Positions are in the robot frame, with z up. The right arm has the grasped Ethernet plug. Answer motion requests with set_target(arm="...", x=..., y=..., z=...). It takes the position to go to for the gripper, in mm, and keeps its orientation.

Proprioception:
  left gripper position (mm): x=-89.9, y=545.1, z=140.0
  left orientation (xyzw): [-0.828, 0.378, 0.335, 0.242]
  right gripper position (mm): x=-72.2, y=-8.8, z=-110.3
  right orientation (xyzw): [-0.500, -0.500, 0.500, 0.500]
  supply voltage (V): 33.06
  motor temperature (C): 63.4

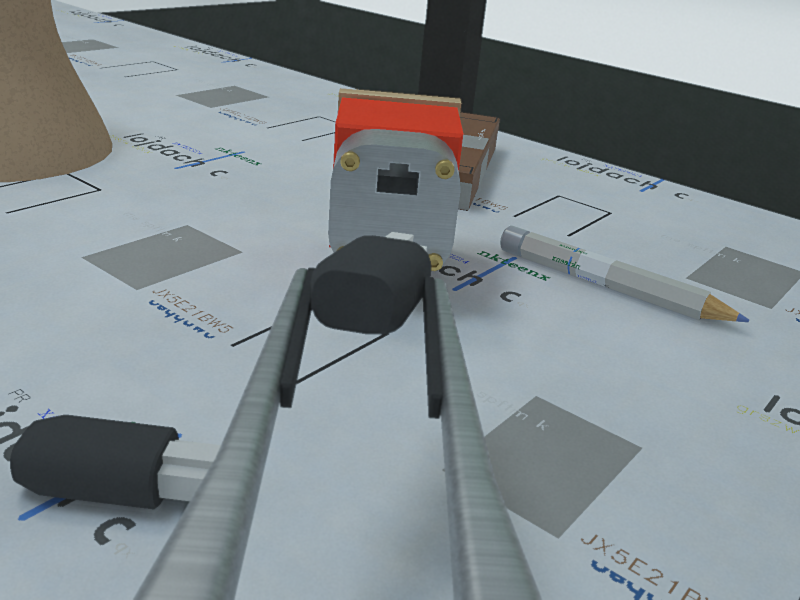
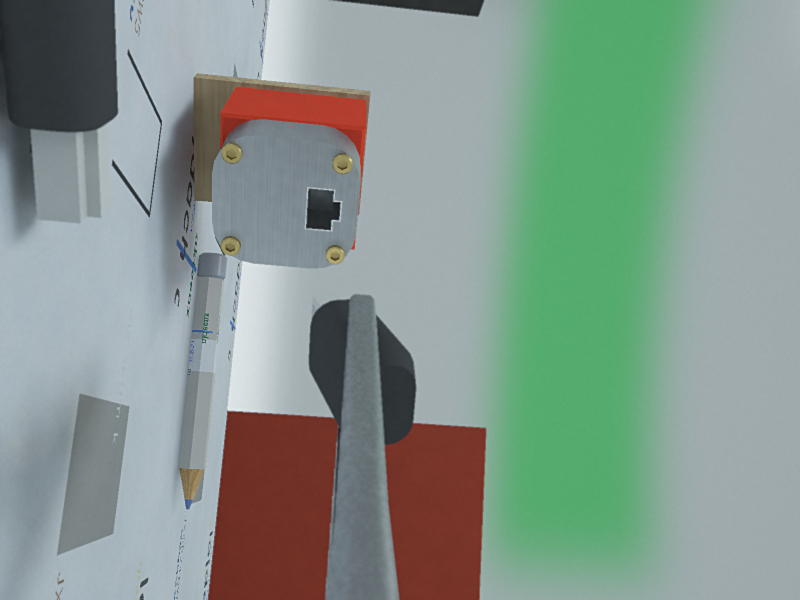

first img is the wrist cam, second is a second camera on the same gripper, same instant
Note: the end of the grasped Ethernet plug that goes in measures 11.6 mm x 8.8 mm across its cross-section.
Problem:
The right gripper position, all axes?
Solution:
x=-72.2, y=-8.8, z=-110.3
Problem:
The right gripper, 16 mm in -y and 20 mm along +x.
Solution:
set_target(arm="right", x=-52.2, y=-24.8, z=-110.3)
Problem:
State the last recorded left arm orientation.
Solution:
[-0.828, 0.378, 0.335, 0.242]
